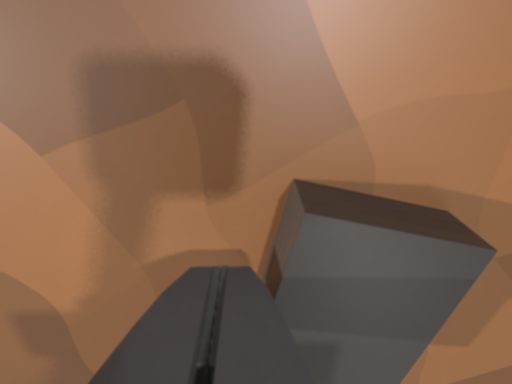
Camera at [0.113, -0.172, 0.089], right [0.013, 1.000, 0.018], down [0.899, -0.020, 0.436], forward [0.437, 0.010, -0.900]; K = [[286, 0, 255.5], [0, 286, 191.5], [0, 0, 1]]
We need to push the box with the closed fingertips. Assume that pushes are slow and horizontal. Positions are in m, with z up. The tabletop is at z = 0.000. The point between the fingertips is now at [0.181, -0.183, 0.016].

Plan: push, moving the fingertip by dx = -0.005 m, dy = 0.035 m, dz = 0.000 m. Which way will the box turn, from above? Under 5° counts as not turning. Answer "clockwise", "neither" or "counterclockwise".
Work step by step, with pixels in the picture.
The push goes from [222, 280] to [328, 265].
In the picture, it goes mostly right.
The center of mass is at [346, 294]. Projected to the push's height, it's at [349, 303].
The push's line passes above the center of mass.
Pushing right, above the center of mass, turns it clockwise.
Answer: clockwise

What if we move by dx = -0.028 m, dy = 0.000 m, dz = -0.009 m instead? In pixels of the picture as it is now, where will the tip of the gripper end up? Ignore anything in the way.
[218, 192]
